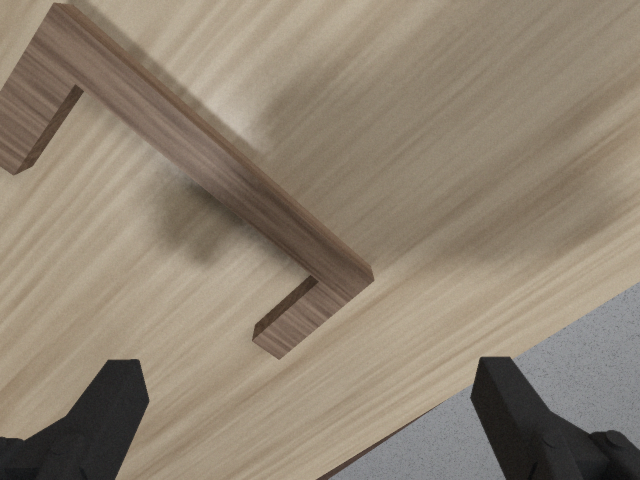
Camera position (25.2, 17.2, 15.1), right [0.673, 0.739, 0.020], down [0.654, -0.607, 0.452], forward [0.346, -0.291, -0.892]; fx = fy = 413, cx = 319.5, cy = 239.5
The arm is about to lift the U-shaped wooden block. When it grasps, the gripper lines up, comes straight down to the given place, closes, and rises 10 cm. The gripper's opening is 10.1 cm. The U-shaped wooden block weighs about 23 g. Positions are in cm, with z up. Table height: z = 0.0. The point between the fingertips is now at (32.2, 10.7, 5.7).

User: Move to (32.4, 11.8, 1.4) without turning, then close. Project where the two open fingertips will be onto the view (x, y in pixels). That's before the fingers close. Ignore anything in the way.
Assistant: (203, 285) and (459, 284)

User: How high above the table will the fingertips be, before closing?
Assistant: 1.4 cm

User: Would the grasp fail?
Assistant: Yes
